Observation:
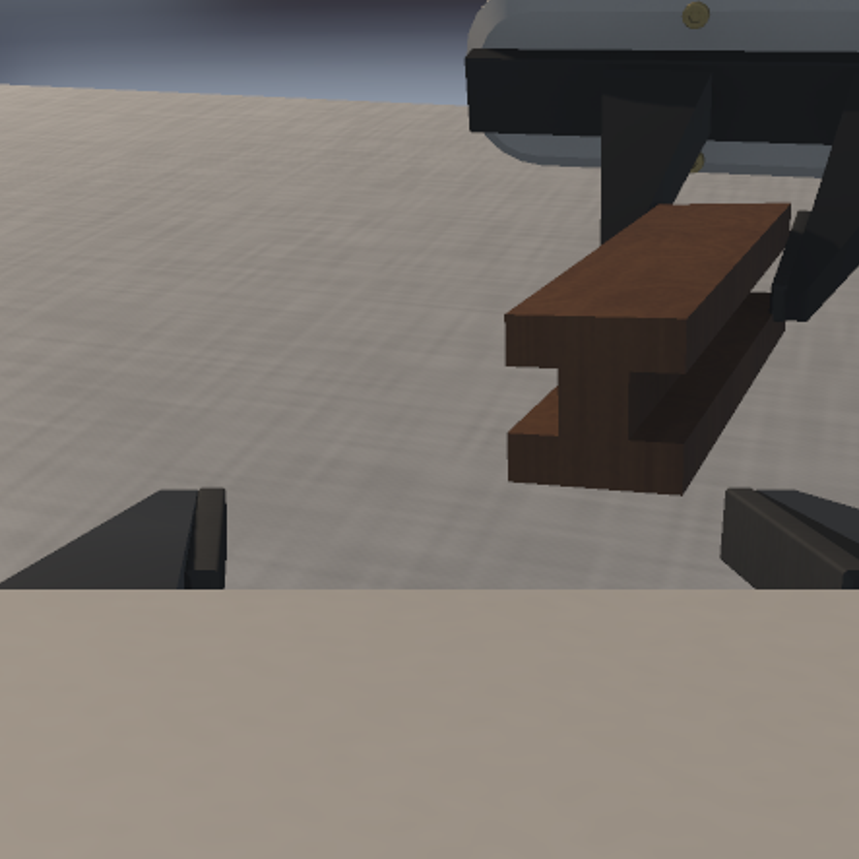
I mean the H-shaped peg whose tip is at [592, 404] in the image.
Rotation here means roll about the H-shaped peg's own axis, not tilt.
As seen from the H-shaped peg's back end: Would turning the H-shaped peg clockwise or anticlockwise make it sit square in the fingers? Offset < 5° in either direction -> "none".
none
